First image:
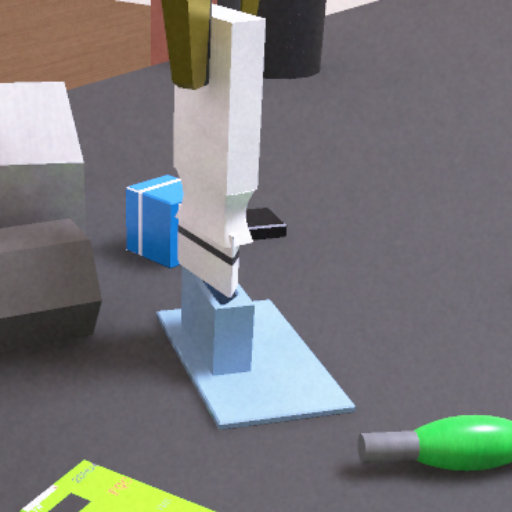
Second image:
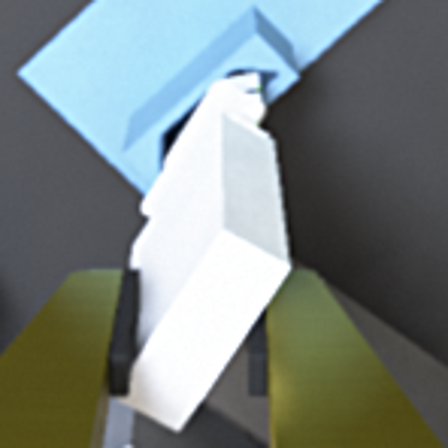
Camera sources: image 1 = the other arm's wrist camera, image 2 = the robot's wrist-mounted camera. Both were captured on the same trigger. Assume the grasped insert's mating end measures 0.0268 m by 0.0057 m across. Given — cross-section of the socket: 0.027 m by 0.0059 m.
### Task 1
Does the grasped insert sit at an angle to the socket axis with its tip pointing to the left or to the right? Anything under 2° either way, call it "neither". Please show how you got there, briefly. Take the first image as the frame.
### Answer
Tip at (211, 278)
50 mm back along its center line: (216, 91)
If it were straight, that would be at (218, 91)
The difference has a component of 1.6 px to the left
At about 4.09 px/mm, that's 1.6 / 4.09 = 0.4 mm
Its back end leans asin(0.4 / 50) = 0° that way
Final answer: neither
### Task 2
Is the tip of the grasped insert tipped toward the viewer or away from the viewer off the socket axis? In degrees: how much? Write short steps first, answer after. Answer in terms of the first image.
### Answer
If it were straight, the grasped insert would be seen about 66° from end-on
It's seen about 66° from end-on
Its back end leans 66 - 66 = 0°
Final answer: 0°
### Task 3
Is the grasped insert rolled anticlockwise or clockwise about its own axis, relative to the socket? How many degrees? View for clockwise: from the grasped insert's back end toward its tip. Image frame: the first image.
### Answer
16° anticlockwise
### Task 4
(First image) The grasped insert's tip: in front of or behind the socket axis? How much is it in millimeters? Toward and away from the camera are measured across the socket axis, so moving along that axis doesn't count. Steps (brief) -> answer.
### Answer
The first image: tip at (211, 278), socket at (216, 281)
The second image: tip at (203, 127), socket at (209, 116)
Let g be the gap along the axis, d the offset away from the first image's camera, and s the offset to the right in the first image
s ≈ -1.4 mm
In the first image it looks 0.9 mm out along the axis: 0.91 g + 0.41 d = 0.9
In the second image it looks -0.9 mm across the axis (right is positive): -0.89 d - 0.46 s = -0.9
Solving: g = 0.2 mm, d = 1.7 mm
Final answer: 1.7 mm behind
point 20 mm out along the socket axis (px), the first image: (219, 210)
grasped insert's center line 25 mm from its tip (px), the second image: (202, 186)
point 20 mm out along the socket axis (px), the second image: (208, 159)
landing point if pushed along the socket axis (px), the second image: (204, 127)
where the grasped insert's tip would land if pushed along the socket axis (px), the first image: (211, 278)
